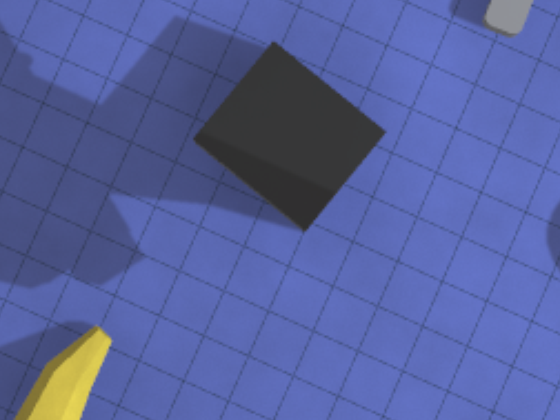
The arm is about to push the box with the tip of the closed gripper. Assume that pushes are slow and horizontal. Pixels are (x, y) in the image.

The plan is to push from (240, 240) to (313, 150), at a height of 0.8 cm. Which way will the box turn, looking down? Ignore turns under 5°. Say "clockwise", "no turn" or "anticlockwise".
anticlockwise
